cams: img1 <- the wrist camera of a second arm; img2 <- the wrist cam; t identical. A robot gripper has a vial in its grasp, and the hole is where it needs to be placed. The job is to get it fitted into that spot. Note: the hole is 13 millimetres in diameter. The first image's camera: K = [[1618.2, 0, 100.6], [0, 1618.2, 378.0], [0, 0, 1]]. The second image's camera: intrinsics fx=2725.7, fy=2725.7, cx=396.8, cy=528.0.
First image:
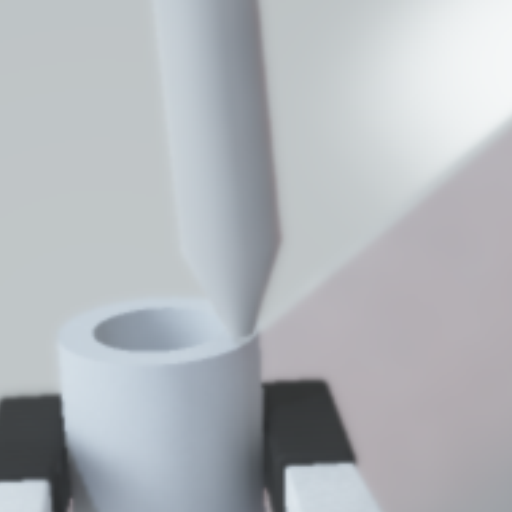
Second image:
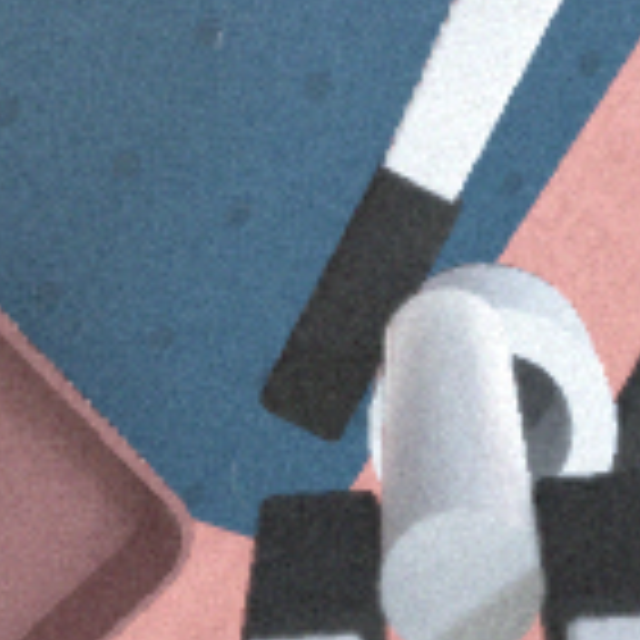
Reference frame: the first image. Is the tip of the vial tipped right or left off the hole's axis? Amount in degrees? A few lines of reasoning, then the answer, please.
Tip at (241, 334)
20 mm back along its center line: (218, 122)
If it were straight, that would be at (233, 124)
The difference has a component of 13.5 px left
At about 11.11 px/mm, that's 13.5 / 11.11 = 1.2 mm
Its rear end leans asin(1.2 / 20) = 3° that way, so its tip points right
Final answer: right, 3°
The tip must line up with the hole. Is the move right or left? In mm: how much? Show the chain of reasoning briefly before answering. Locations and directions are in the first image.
Tip at (241, 334), hole at (158, 329)
Gap along the axis ≈ 1.2 mm
Pushed straight in, it lands at (241, 346)
Its miss has a component of 82.3 px right
Scale that way ≈ 10.41 px/mm
Offset = 82.3 / 10.41 = 7.9 mm
Final answer: left, 7.9 mm
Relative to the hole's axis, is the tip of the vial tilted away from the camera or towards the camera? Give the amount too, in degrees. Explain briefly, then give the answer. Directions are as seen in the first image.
Tip at (241, 334)
20 mm back along its center line: (218, 122)
If it were straight, that would be at (233, 124)
The difference has a component of 4.3 px away from the camera
At about 2.38 px/mm, that's 4.3 / 2.38 = 1.8 mm
Its rear end leans asin(1.8 / 20) = 5° that way, so its tip points towards the camera
Final answer: towards, 5°
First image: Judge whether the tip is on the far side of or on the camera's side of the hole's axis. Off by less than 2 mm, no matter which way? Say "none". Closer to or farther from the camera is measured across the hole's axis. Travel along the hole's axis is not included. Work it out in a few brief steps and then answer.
Tip at (241, 334), hole at (158, 329)
Gap along the axis ≈ 1.2 mm
Pushed straight in, it lands at (241, 346)
Its miss has a component of 21.0 px towards the camera
Scale that way ≈ 3.5 px/mm
Offset = 21.0 / 3.5 = 6.0 mm
Final answer: camera's side
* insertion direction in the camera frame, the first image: [0.07, 0.93, 0.36]
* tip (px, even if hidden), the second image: (443, 320)
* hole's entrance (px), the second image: (492, 431)
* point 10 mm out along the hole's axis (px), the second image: (496, 455)
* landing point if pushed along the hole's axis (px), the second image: (443, 318)
